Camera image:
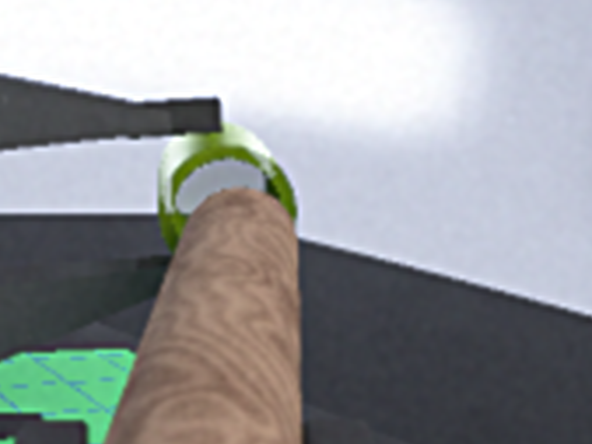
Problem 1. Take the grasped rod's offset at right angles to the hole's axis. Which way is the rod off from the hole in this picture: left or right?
right
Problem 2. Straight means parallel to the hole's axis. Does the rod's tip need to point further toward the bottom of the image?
Yes
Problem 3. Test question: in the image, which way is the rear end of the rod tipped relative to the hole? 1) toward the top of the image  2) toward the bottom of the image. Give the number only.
2
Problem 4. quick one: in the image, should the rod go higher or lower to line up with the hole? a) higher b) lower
a
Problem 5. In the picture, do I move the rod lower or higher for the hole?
Move it higher in the picture.
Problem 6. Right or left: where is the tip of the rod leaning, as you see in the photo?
right
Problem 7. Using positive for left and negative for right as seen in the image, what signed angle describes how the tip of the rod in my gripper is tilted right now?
-7°
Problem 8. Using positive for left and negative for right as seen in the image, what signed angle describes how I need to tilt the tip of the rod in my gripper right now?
7°
